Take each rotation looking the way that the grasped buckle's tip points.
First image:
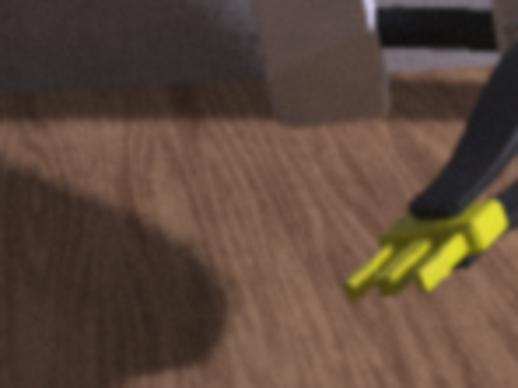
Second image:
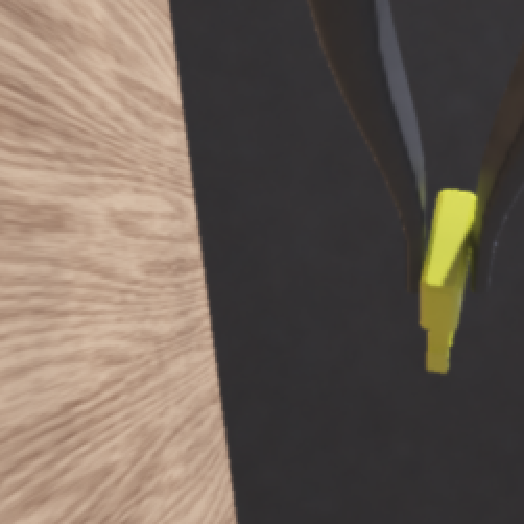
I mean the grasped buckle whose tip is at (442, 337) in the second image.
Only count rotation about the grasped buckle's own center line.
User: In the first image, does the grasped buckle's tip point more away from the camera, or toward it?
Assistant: toward

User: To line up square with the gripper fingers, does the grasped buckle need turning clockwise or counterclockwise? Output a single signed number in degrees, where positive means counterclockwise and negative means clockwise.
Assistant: 9
